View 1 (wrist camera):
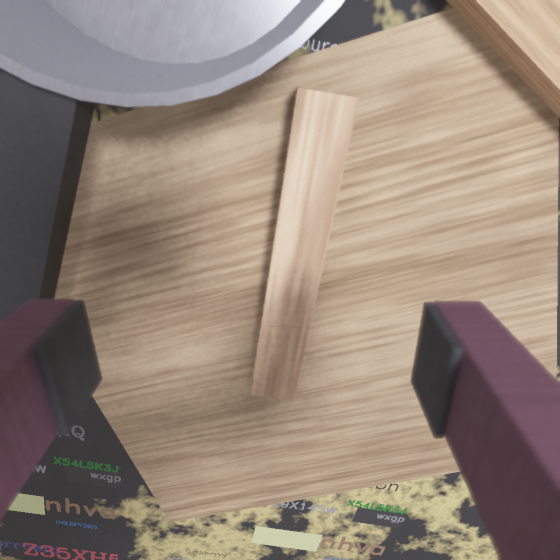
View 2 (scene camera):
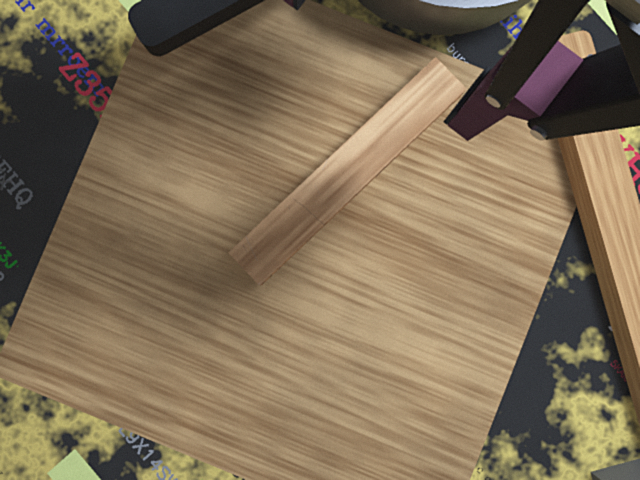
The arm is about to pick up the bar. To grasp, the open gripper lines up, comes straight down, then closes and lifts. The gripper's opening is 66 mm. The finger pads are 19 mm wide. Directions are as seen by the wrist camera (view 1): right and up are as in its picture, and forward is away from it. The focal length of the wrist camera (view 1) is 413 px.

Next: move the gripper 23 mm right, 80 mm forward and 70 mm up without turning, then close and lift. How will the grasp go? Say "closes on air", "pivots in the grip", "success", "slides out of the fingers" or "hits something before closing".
success
